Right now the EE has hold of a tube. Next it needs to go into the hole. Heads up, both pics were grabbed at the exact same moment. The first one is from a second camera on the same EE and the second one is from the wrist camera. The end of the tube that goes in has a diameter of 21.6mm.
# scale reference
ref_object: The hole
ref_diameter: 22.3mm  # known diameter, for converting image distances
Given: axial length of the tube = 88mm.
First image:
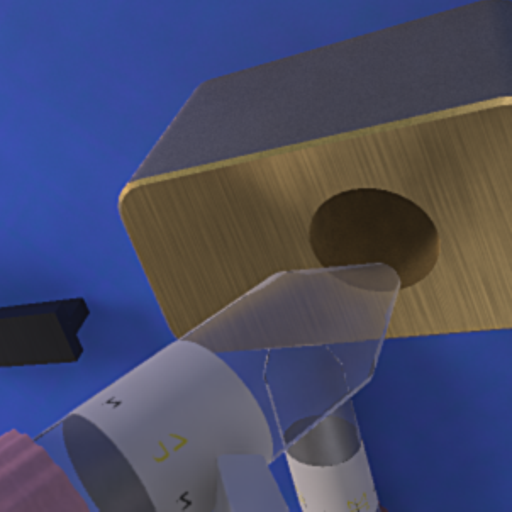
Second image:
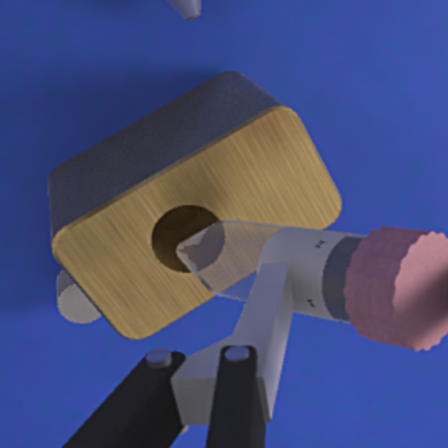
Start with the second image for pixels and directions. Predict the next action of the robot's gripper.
Swing the tube's back end 30.6° left, pivoting on its tip. Move the tube 2.6 mm right and 1.6 mm away from the camera. Then guide it straight in.
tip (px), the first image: [386, 276]
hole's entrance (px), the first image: [372, 240]
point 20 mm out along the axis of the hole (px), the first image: [364, 299]
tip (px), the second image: [184, 250]
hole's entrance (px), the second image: [188, 239]
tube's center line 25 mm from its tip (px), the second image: [241, 260]
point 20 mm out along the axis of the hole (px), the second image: [200, 264]
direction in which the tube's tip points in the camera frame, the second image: [-0.79, -0.14, 0.59]
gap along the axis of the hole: 10.3 mm
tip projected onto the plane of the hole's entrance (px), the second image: [178, 238]
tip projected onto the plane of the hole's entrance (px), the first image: [388, 247]
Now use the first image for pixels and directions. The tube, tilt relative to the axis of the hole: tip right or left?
right
